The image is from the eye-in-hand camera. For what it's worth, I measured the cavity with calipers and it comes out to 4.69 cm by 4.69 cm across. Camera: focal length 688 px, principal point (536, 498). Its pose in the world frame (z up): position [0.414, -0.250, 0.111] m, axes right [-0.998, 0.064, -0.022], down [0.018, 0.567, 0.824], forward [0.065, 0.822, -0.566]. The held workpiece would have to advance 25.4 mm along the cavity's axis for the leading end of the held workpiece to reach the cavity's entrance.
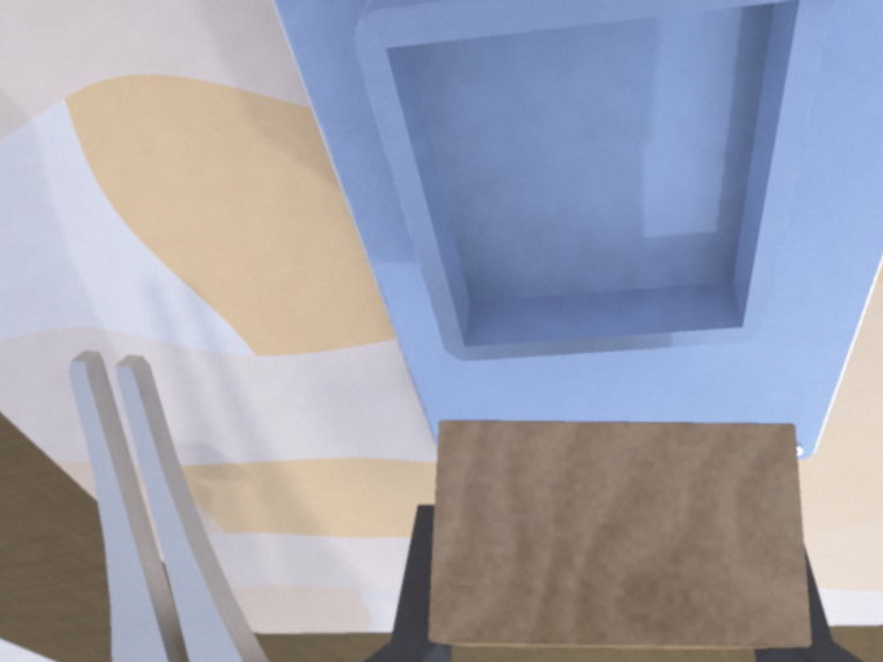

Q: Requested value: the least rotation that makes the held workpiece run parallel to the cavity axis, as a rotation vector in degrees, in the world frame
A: [22, -1, 0]
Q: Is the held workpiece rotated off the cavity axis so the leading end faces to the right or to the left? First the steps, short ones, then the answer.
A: Leading end at (601, 467)
20 mm back along its center line: (602, 600)
If it were straight, that would be at (605, 585)
The difference has a component of 4.4 px to the left
At about 7.15 px/mm, that's 4.4 / 7.15 = 0.6 mm
Its tail end leans asin(0.6 / 20) = 2° that way, so its leading end points to the right
=> Right
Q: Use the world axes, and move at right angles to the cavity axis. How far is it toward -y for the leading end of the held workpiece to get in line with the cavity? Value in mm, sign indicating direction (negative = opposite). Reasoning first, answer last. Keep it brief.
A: Move to the right ≈ 0.6 mm, along [-1.00, -0.04, 0.00]
Move further from the camera ≈ -26.3 mm, along [-0.04, 1.00, 0.00]
y: 0.6 × -0.04 + -26.3 × 1.0 = -26.3 mm
=> +26.3
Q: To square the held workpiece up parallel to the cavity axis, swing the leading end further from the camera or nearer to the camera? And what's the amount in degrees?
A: Further, 22 degrees
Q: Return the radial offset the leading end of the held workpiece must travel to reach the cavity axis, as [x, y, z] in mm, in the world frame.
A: [0.4, -26.3, 0.0]
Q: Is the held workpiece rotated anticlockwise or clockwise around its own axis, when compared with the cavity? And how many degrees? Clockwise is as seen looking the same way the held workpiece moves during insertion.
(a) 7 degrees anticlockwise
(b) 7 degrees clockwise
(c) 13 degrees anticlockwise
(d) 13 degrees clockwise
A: b
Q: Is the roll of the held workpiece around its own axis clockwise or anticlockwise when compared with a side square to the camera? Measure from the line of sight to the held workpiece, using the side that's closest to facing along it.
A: Clockwise
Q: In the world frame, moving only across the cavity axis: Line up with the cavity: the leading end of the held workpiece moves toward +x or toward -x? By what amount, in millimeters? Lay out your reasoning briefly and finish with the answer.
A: Move to the right ≈ 0.6 mm, along [-1.00, -0.04, 0.00]
Move further from the camera ≈ -26.3 mm, along [-0.04, 1.00, 0.00]
x: 0.6 × -1.0 + -26.3 × -0.04 = 0.5 mm
=> +x, 0.5 mm
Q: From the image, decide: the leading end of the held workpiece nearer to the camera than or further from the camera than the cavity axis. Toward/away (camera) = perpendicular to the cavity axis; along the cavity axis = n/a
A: Further
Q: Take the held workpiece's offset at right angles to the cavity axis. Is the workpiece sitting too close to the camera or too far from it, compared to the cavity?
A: Too far
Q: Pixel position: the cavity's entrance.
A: (594, 211)
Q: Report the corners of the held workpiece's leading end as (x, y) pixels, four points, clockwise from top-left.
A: (438, 418), (795, 422), (709, 500), (472, 497)
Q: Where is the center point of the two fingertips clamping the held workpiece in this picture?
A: (601, 524)
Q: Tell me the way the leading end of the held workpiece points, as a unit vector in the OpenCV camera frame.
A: [0.01, -0.98, 0.22]
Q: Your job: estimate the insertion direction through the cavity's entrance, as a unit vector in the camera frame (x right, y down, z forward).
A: [0.02, -0.82, 0.57]
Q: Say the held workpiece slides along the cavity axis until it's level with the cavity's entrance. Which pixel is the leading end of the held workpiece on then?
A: (596, 350)
